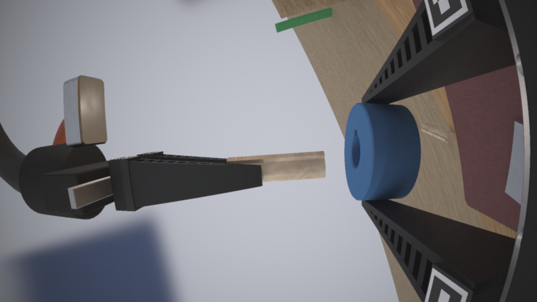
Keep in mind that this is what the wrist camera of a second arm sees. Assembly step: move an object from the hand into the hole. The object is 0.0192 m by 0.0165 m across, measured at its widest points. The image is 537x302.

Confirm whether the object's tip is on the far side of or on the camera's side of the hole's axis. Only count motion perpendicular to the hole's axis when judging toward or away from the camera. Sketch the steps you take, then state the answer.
Leading end at [323, 165], hole at [354, 151]
Gap along the axis ≈ 12.9 mm
Pushed straight in, it lands at [342, 165]
Its miss has a component of 12.5 px away from the camera
Scale that way ≈ 0.41 px/mm
Offset = 12.5 / 0.41 = 30.5 mm
Answer: Far side
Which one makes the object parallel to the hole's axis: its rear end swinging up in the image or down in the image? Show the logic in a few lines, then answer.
Leading end at [323, 165]
30 mm back along its center line: [279, 168]
If it were straight, that would be at [279, 165]
The difference has a component of 3.1 px down in the image
At about 1.49 px/mm, that's 3.1 / 1.49 = 2.1 mm
Its rear end leans asin(2.1 / 30) = 4° that way, so its leading end points up in the image
Answer: Up
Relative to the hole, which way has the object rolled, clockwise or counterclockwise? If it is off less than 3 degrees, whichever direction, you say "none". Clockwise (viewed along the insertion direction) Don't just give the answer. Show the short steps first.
Across its leading end, its midline runs from [323, 176] to [324, 154]
Matched to the hole, that would run from [324, 179] to [323, 151]
So it's rolled about 34° clockwise
Answer: Clockwise
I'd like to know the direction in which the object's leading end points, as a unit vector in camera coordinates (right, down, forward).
[0.99, -0.07, -0.09]
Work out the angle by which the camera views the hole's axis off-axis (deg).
73
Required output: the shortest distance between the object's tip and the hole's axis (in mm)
31.7
